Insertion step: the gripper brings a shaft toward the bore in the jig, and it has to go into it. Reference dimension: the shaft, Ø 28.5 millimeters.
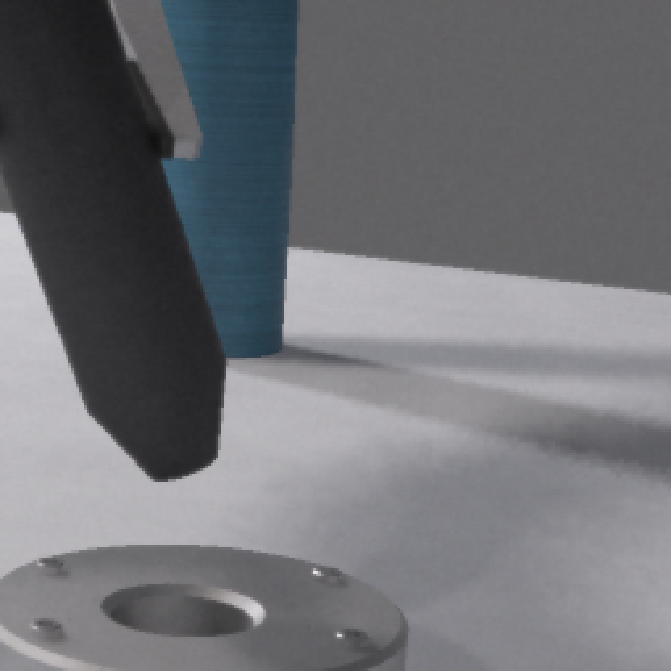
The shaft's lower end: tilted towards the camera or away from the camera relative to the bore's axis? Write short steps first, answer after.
If it were straight, the shaft would be seen about 76° from end-on
It's seen about 72° from end-on
Its tail end leans 76 - 72 = 4° towards the camera, so its lower end points away from the camera
Answer: away
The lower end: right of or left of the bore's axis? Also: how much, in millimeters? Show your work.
Lower end at [183, 465], bore at [182, 609]
Gap along the axis ≈ 29.3 mm
Pushed straight in, it lands at [176, 608]
Its miss has a component of 6.1 px left
Scale that way ≈ 5.03 px/mm
Offset = 6.1 / 5.03 = 1.2 mm
Answer: left, 1.2 mm
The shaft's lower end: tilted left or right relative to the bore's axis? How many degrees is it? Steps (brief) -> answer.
Lower end at [183, 465]
50 mm back along its center line: [99, 221]
If it were straight, that would be at [197, 204]
The difference has a component of 96.5 px left
At about 5.4 px/mm, that's 96.5 / 5.4 = 17.9 mm
Its tail end leans asin(17.9 / 50) = 21° that way, so its lower end points right
Answer: right, 21°
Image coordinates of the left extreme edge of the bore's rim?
[110, 605]
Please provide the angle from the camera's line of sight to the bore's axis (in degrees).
71°
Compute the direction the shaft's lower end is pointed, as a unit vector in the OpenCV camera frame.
[0.32, 0.88, 0.34]
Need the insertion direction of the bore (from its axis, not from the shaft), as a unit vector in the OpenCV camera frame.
[-0.04, 0.95, 0.30]
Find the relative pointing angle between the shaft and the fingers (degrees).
72°
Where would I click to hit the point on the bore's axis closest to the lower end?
[190, 466]
